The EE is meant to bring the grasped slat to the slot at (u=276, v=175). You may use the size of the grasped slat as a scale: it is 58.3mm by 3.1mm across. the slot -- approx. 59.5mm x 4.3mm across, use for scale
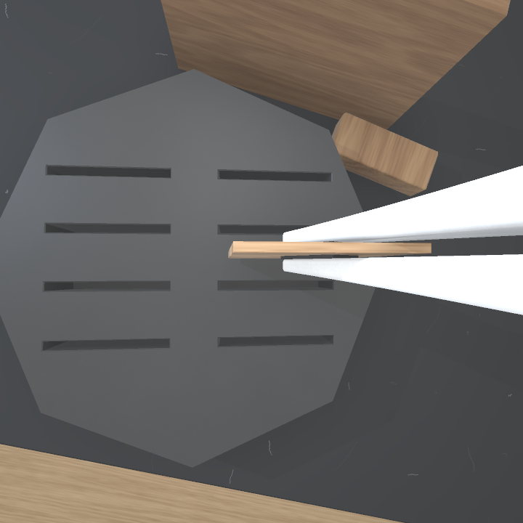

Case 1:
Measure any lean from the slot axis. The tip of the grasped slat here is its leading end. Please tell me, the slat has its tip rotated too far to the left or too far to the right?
Too far to the left.
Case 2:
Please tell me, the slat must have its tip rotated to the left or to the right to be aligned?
To the right.
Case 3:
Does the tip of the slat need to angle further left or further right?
Further right
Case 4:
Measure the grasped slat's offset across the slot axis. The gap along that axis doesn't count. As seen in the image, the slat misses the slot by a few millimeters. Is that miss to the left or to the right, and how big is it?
To the right, 4.5 mm
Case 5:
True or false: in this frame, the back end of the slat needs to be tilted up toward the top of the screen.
True
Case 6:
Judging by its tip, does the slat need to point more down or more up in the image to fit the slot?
down
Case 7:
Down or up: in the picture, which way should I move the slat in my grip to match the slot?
up
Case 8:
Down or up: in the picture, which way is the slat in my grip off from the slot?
down
